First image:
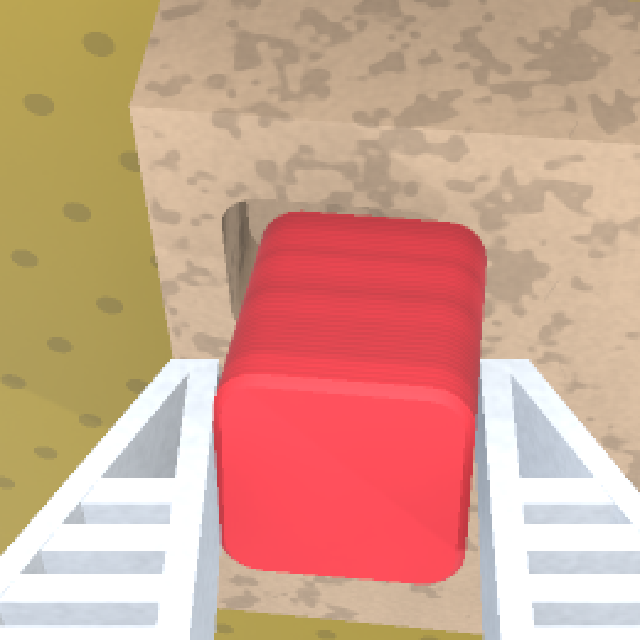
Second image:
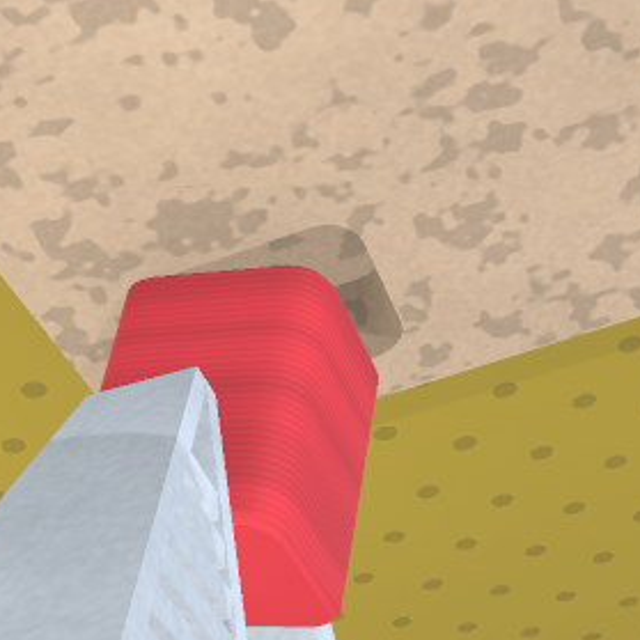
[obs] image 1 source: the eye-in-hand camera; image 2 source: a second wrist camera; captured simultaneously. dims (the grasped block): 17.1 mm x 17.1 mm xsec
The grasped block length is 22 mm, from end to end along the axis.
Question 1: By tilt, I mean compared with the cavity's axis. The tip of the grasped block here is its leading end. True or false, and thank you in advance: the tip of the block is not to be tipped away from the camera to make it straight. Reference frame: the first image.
True

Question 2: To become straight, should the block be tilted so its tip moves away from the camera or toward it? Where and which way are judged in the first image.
It should be tilted so its tip moves toward the camera.

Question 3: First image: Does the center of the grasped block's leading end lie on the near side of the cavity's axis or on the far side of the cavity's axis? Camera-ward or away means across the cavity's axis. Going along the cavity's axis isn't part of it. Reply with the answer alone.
Near side

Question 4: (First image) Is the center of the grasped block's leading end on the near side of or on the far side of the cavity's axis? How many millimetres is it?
Near side, 1.7 mm
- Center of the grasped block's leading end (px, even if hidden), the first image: (372, 306)
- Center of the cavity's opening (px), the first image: (336, 279)
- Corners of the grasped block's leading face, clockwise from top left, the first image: (270, 211), (481, 227), (468, 396), (272, 380)
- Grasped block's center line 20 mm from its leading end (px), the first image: (343, 473)
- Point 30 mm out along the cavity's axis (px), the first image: (282, 620)
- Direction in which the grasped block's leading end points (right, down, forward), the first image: [0.10, -0.55, 0.83]
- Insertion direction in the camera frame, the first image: [0.11, -0.78, 0.62]
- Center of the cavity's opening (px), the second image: (280, 317)
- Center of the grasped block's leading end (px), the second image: (256, 332)
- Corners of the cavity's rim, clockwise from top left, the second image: (137, 286), (350, 213), (412, 345), (219, 407)
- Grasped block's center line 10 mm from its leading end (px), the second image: (232, 439)
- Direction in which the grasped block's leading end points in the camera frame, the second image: [0.19, -0.83, 0.52]
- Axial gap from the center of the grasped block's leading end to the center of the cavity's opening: 3.5 mm
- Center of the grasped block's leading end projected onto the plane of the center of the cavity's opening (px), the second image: (251, 299)
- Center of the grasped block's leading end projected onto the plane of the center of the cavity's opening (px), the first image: (377, 271)

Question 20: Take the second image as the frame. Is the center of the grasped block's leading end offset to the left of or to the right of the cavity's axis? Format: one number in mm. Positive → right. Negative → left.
-2.1

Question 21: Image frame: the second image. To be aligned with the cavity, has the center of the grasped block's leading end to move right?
Yes
